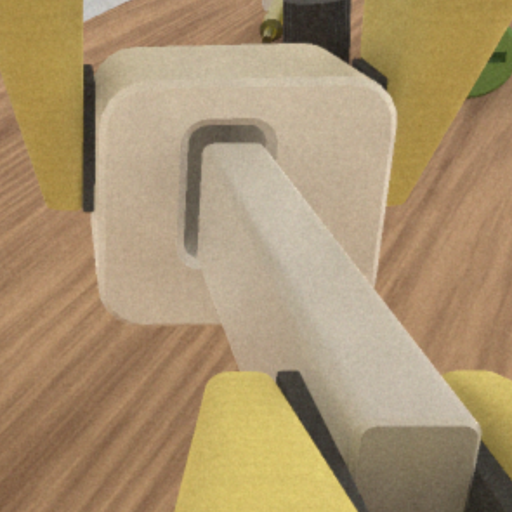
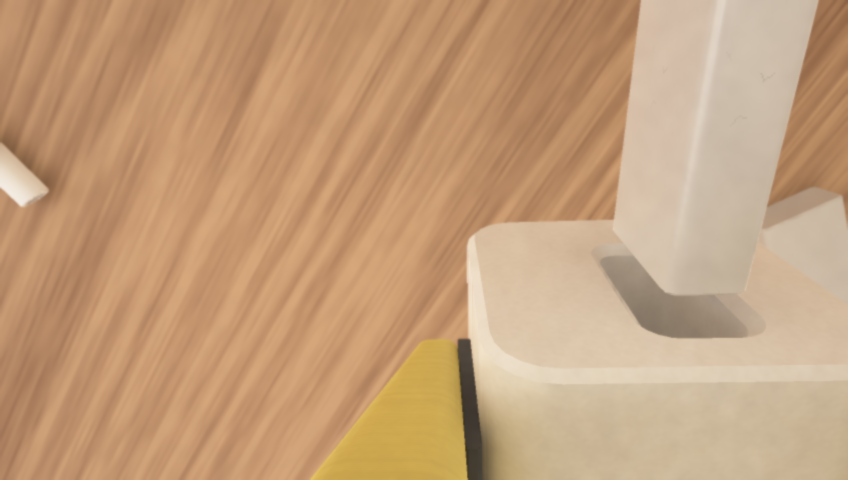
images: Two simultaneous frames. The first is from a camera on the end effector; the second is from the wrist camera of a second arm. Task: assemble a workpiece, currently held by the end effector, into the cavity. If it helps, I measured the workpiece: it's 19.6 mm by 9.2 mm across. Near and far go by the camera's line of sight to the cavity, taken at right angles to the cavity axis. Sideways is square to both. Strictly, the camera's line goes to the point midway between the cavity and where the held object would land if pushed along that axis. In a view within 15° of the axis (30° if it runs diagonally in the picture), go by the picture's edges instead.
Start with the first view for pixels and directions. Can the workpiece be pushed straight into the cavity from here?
Yes. It's lined up and straight, so slide it straight in.

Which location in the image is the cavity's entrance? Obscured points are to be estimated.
(225, 196)

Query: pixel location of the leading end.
(229, 204)

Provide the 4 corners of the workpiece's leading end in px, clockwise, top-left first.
(205, 145), (262, 144), (253, 260), (199, 261)

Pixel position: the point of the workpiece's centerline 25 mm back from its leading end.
(267, 275)

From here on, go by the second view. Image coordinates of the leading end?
(670, 258)

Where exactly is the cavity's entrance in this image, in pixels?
(665, 282)

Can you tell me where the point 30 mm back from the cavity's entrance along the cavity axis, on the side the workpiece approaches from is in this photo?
(709, 34)

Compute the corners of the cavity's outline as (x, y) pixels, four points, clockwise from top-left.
(595, 247), (675, 246), (762, 330), (653, 331)

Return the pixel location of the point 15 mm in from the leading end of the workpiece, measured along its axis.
(690, 141)

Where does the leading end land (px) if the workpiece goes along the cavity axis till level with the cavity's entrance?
(665, 282)

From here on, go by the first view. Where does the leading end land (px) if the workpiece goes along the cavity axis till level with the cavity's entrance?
(225, 196)

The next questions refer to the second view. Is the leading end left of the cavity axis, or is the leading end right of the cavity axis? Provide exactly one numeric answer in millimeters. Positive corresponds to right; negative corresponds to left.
0.0
